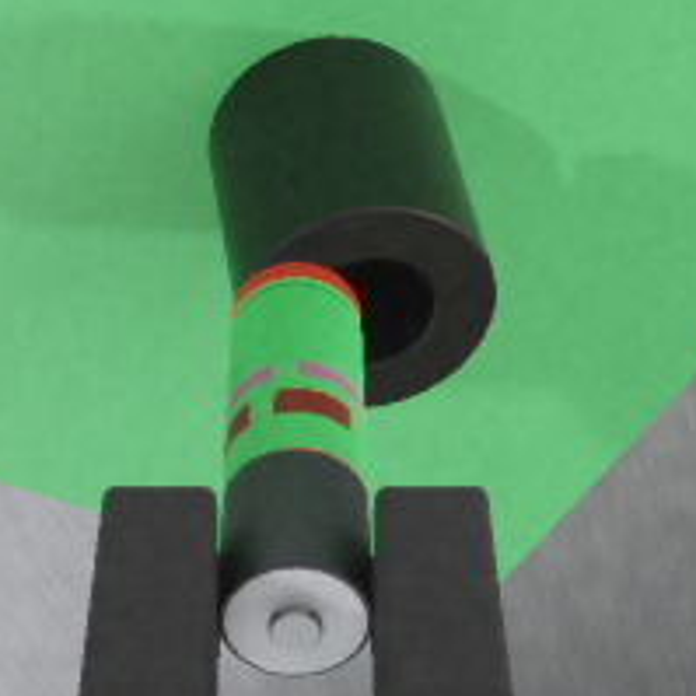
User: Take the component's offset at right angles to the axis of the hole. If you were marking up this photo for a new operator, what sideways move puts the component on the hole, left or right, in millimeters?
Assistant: Right, 8.2 mm
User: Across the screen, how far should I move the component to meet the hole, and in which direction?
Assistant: 8.2 mm to the right
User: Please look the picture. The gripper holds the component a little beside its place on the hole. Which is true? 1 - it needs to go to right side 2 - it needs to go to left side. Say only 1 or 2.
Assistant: 1
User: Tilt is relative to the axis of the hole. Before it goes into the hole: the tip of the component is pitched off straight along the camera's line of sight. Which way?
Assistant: Away from the lens
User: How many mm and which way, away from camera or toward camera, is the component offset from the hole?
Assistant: 10.2 mm toward the camera.
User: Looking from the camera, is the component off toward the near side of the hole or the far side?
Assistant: Near side
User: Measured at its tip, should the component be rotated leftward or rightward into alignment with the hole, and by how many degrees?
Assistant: Leftward, 6°
